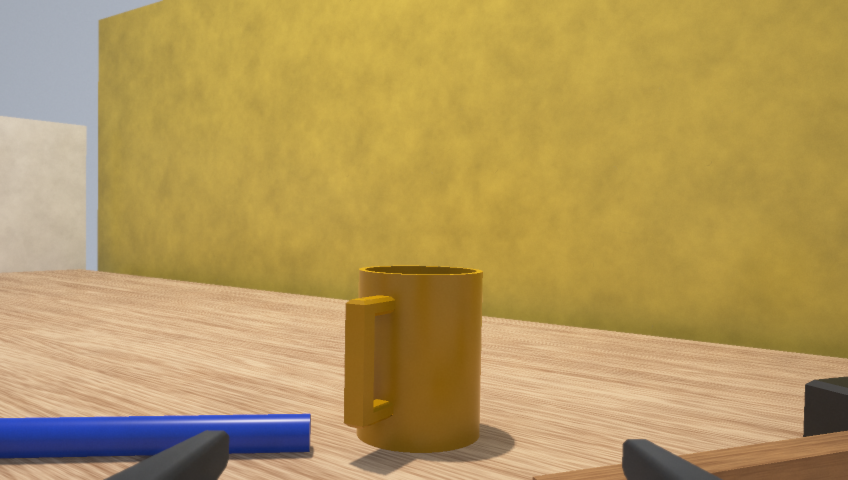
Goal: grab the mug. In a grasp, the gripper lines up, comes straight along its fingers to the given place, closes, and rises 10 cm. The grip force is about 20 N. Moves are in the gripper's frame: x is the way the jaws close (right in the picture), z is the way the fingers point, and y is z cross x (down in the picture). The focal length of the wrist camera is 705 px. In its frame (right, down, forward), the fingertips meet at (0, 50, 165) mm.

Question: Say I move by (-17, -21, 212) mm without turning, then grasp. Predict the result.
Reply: A finger catches its edge, and pushes it aside.

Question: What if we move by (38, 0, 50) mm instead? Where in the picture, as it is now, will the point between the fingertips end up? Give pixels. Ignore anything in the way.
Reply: (551, 399)

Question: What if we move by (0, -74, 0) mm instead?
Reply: (431, 133)

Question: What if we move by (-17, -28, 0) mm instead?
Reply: (353, 331)

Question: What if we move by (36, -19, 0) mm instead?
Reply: (582, 375)

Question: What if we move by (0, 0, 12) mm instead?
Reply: (425, 436)

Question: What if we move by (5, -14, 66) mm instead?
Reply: (443, 342)

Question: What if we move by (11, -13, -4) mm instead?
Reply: (473, 401)
